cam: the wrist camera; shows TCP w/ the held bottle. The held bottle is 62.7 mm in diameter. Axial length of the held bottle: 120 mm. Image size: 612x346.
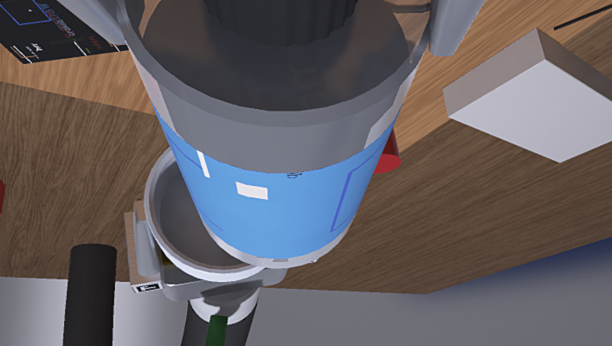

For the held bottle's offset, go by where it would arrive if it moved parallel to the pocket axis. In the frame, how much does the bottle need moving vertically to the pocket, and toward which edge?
13.4 mm, toward the top edge
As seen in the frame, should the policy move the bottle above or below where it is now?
Above
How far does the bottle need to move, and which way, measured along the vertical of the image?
13.4 mm toward the top
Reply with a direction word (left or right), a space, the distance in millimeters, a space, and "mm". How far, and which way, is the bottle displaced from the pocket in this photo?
right 20.4 mm
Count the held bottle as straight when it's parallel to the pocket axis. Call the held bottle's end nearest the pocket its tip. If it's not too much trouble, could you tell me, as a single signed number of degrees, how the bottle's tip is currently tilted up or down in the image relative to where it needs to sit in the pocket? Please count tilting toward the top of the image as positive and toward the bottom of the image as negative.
-6°
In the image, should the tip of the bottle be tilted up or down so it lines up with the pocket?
up
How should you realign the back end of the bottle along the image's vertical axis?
Tilt it down
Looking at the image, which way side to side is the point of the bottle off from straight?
Right
